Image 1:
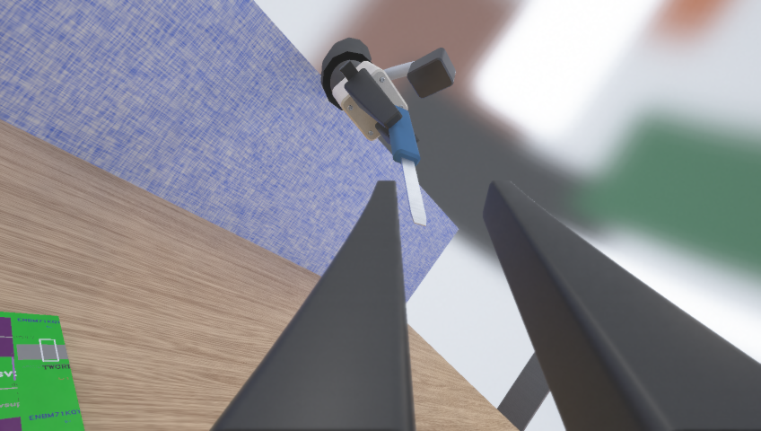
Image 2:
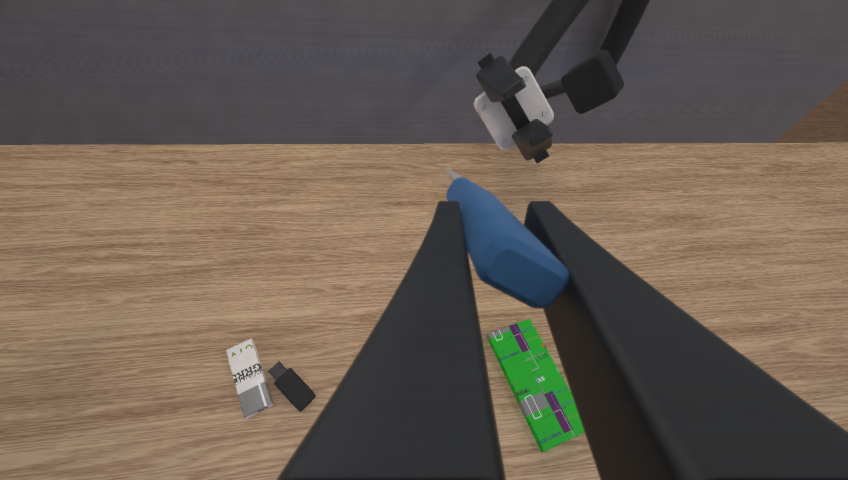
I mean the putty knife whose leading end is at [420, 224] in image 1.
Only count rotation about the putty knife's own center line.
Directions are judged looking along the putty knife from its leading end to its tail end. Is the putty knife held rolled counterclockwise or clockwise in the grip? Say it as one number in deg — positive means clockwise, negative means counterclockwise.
-30

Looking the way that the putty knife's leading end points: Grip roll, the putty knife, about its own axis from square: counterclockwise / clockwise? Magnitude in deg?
Clockwise, 30 degrees

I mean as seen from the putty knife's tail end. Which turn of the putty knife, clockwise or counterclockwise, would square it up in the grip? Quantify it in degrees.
Counterclockwise, 30 degrees

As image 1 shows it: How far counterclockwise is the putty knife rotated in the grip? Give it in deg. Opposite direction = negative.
30
